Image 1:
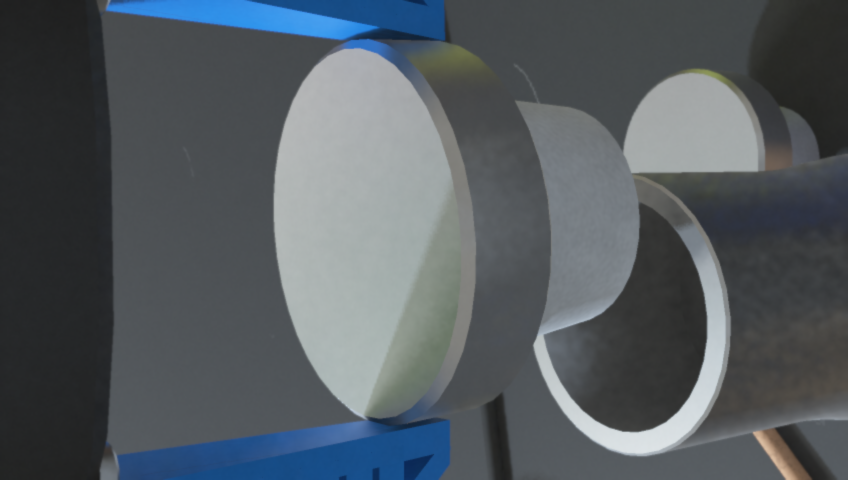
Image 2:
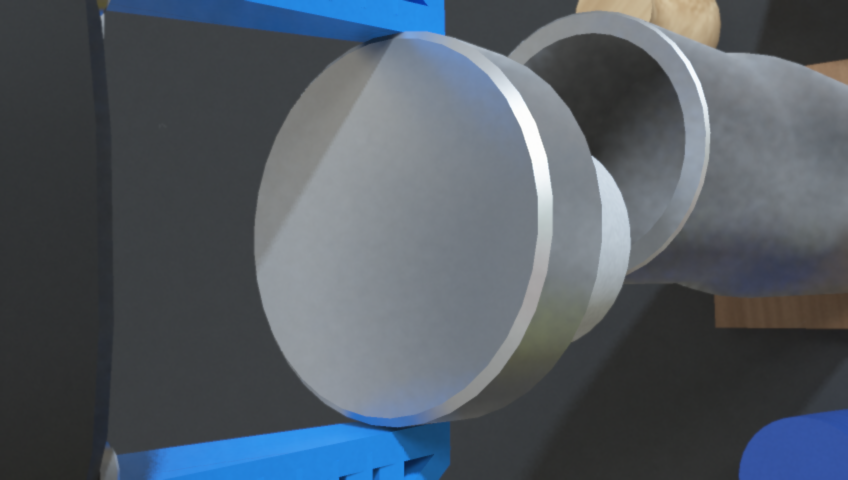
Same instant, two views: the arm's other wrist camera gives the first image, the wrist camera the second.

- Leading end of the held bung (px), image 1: (561, 215)
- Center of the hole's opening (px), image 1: (615, 314)
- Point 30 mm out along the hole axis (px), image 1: (430, 335)
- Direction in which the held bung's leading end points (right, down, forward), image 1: [0.83, -0.09, 0.55]
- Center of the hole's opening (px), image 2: (579, 147)
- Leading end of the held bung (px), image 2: (536, 244)
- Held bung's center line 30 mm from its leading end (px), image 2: (383, 227)
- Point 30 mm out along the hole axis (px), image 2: (444, 123)
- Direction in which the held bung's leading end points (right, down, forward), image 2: [0.64, 0.06, 0.77]
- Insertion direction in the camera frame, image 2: [0.64, 0.02, 0.77]
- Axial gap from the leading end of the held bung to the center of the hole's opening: 9.5 mm
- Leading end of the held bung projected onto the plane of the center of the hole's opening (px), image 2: (574, 245)
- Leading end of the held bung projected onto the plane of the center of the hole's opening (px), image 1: (615, 213)
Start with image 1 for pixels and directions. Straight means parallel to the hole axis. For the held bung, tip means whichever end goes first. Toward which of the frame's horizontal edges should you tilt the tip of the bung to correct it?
Toward the bottom edge
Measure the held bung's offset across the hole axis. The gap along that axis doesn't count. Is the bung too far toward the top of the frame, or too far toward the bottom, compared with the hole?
Too far toward the top
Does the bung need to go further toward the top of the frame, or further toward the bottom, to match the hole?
Further toward the bottom
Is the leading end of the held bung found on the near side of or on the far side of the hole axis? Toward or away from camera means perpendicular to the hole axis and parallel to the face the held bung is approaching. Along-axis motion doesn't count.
Near side
